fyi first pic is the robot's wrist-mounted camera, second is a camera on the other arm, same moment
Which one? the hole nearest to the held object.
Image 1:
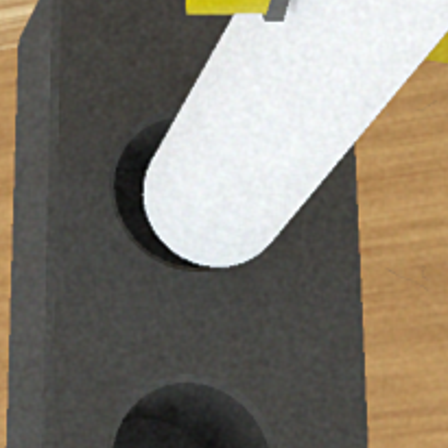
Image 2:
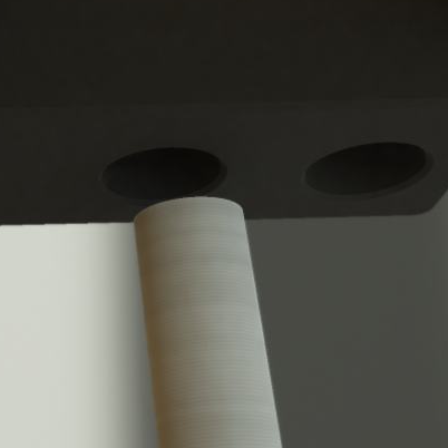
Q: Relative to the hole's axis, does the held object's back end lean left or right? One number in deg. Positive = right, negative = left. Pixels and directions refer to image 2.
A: 0
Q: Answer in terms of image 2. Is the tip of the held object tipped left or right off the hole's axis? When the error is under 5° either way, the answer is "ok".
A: ok
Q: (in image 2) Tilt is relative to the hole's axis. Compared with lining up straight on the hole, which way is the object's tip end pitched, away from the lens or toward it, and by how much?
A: Toward the lens, 4°
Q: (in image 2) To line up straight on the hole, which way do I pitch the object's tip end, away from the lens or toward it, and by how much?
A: Away from the lens, 4°
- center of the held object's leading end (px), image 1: (214, 196)
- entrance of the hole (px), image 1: (191, 189)
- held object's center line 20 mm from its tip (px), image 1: (258, 133)
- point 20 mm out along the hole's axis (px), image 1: (245, 126)
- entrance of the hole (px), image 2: (161, 178)
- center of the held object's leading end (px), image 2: (187, 217)
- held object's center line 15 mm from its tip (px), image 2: (203, 334)
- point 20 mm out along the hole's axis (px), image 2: (181, 326)
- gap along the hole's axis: 6.0 mm
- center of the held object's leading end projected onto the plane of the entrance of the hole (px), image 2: (181, 175)
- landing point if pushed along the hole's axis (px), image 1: (198, 213)
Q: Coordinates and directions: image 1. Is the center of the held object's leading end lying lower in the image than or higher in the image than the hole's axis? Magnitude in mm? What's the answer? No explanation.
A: 2.5 mm lower
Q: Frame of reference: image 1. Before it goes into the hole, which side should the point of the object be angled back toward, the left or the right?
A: It should be angled back toward the left.
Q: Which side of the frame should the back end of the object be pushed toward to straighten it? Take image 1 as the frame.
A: Right
